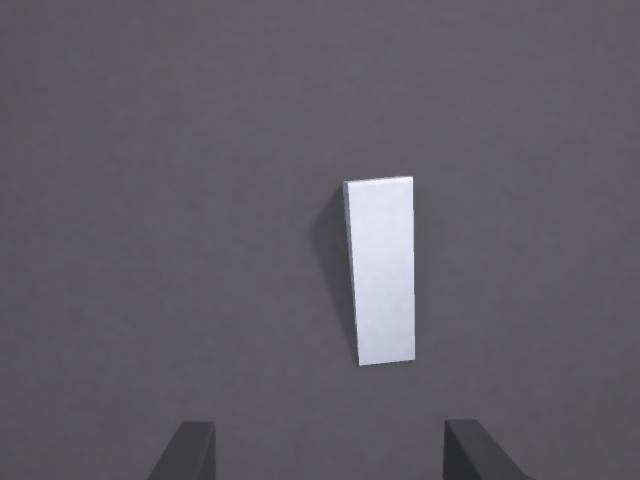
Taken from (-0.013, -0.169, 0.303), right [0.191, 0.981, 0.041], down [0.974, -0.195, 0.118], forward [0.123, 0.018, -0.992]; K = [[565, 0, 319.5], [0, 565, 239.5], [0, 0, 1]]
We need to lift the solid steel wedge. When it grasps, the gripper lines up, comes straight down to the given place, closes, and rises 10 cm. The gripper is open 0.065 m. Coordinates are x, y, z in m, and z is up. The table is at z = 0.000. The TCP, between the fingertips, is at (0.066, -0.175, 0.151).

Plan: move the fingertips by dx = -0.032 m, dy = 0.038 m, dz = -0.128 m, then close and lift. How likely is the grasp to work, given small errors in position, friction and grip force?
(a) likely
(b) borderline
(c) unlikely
b
